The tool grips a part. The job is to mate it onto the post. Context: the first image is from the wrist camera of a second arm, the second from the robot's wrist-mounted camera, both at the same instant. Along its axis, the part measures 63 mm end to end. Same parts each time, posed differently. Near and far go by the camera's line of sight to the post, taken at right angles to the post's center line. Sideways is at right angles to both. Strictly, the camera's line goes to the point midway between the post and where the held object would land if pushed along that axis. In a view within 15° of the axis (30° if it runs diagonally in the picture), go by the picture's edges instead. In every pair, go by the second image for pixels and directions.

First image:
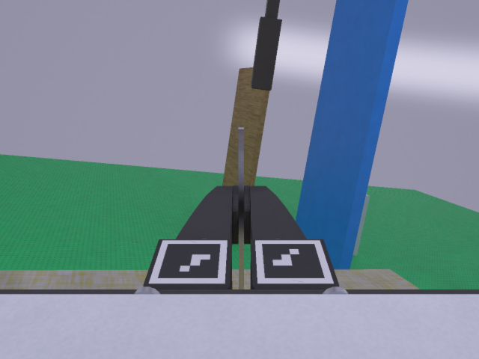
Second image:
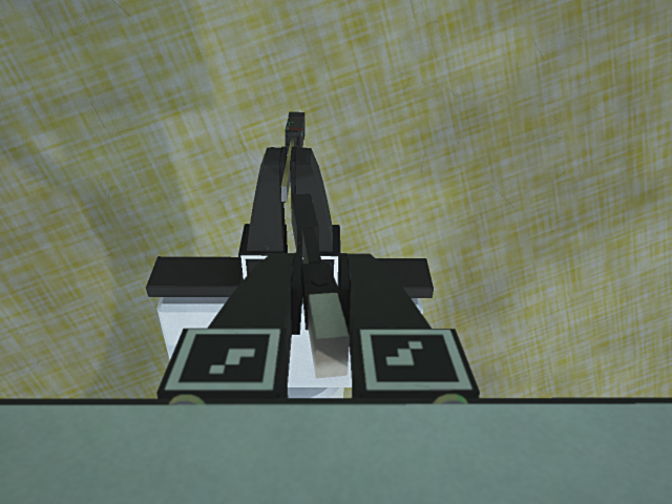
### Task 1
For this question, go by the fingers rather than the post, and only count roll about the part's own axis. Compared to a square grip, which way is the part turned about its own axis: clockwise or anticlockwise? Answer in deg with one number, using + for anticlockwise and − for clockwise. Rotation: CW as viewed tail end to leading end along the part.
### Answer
0
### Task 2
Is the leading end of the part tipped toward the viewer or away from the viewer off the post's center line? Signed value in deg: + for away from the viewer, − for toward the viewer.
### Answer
-5
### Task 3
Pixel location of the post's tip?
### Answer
(284, 194)
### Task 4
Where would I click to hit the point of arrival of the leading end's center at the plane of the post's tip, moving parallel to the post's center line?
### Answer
(302, 193)

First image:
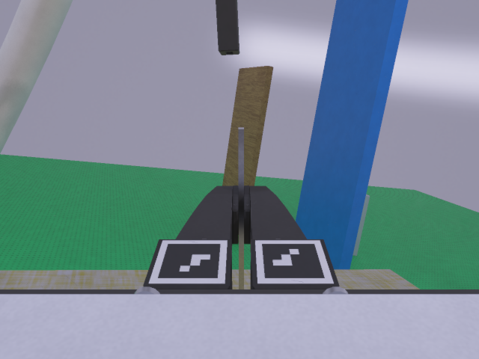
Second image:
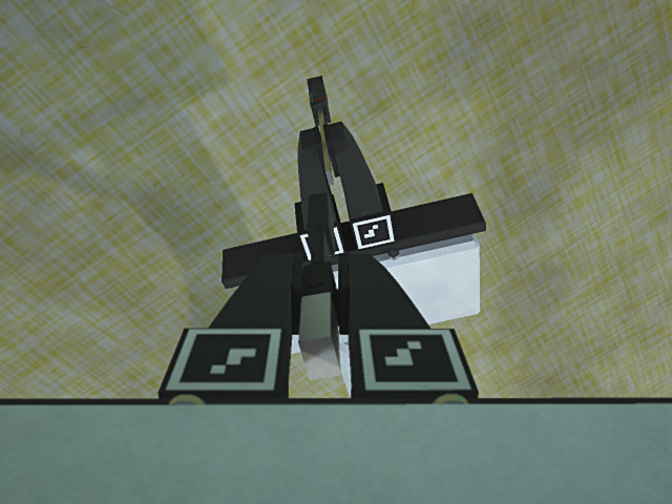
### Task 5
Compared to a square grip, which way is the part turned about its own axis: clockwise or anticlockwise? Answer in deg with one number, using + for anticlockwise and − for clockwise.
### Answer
12
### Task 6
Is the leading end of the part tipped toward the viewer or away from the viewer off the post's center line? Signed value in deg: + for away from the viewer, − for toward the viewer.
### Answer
1
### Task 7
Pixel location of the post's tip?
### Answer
(329, 177)
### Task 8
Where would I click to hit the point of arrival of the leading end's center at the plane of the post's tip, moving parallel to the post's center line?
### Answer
(317, 174)

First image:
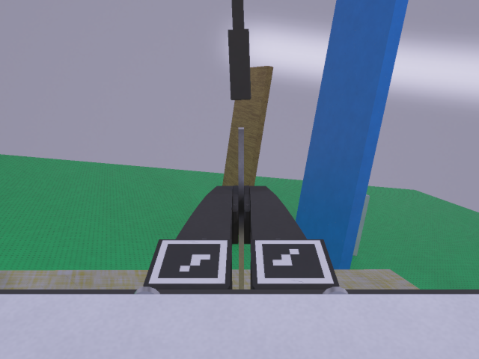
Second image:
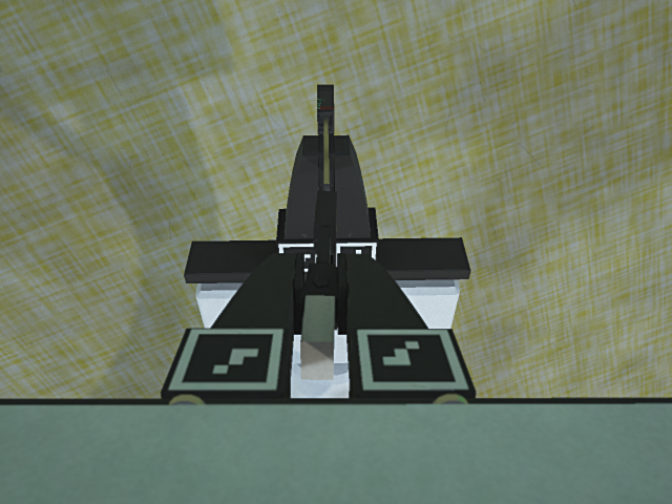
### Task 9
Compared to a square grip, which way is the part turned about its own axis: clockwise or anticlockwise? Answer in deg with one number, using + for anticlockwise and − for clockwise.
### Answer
0
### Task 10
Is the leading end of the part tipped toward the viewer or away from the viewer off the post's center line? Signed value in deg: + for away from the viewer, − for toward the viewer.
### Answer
-1
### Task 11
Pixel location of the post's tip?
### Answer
(326, 191)
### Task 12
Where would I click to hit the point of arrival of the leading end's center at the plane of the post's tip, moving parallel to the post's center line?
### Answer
(326, 191)

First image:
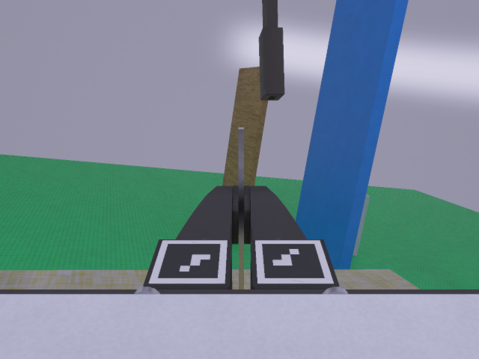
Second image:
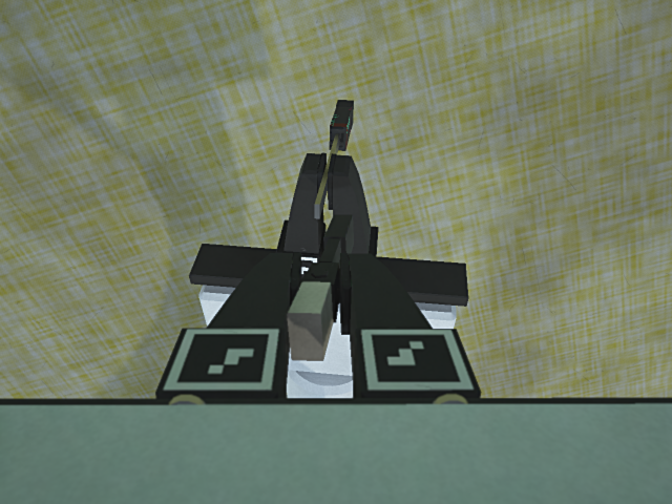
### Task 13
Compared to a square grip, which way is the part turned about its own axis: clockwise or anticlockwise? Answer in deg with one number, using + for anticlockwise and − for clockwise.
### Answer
4
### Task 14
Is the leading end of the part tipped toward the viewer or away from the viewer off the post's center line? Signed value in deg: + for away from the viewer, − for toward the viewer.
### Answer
11
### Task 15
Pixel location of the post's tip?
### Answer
(317, 211)
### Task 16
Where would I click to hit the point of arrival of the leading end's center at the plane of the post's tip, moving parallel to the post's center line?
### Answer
(346, 214)

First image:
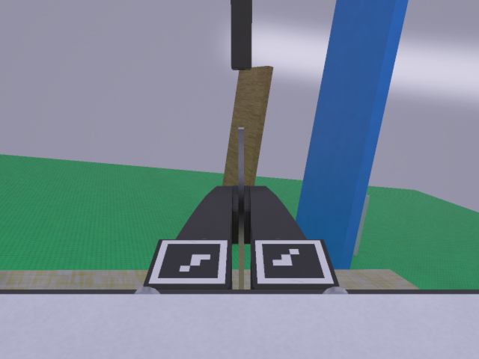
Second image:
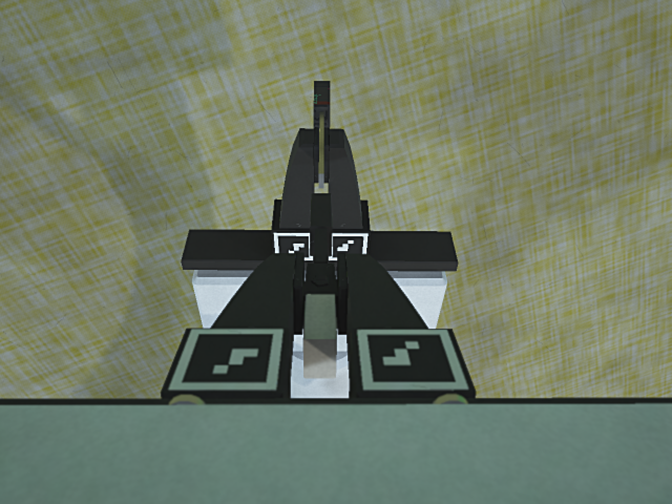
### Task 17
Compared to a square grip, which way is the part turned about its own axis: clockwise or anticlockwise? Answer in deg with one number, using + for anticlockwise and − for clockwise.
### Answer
0
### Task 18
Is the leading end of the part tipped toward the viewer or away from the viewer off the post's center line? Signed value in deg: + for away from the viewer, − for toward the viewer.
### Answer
0
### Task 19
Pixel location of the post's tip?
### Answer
(321, 181)
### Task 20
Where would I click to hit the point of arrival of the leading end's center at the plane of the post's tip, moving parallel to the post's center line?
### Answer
(321, 181)

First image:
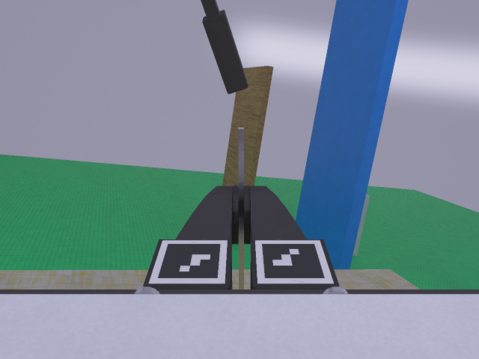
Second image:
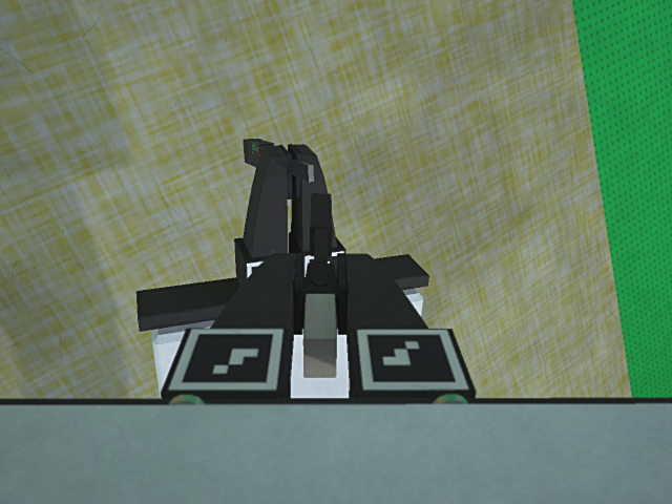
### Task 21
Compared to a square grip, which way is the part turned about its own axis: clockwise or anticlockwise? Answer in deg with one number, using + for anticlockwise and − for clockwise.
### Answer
0
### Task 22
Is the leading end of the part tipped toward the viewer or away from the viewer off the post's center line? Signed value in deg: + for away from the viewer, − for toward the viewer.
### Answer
8
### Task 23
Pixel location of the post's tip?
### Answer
(310, 173)
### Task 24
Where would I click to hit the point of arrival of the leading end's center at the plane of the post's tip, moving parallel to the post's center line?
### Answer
(309, 200)
